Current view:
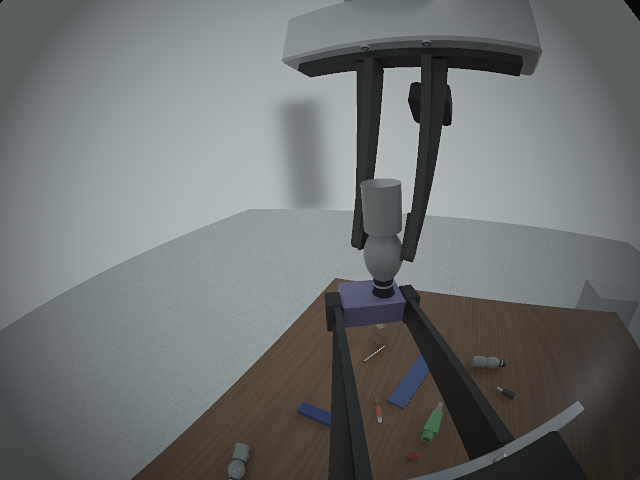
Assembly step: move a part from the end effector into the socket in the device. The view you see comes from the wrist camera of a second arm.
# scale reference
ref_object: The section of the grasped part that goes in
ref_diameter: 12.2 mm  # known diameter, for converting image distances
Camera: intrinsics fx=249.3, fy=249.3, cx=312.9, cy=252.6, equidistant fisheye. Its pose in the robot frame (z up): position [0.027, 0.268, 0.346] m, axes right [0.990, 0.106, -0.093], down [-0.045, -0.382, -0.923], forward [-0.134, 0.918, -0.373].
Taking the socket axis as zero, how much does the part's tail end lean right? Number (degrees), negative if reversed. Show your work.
Leading end at (383,292)
50 mm back along its center line: (382,212)
If it were straight, that would be at (387,211)
The difference has a component of 5.1 px left
At about 1.94 px/mm, that's 5.1 / 1.94 = 2.6 mm
Its tail end leans asin(2.6 / 50) = 3° that way, so its leading end points right
Answer: -3
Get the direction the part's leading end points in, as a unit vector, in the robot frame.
[0.04, 0.10, -0.99]
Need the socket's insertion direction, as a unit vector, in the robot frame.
[-0.02, 0.06, -1.00]
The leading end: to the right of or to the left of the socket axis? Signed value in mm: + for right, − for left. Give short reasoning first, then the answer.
Leading end at (383,292), socket at (383,291)
Gap along the axis ≈ 0.9 mm
Pushed straight in, it lands at (383,293)
Its miss has a component of 0.2 px left
Scale that way ≈ 1.63 px/mm
Offset = 0.2 / 1.63 = 0.1 mm
Answer: -0.1
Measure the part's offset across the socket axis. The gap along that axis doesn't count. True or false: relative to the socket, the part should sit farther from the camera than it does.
True
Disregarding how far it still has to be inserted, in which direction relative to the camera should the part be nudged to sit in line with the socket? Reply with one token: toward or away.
away
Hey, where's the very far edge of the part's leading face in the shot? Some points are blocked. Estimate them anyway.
(383,286)
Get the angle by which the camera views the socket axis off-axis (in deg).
55°
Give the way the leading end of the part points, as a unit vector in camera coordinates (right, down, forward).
[0.14, 0.88, 0.46]
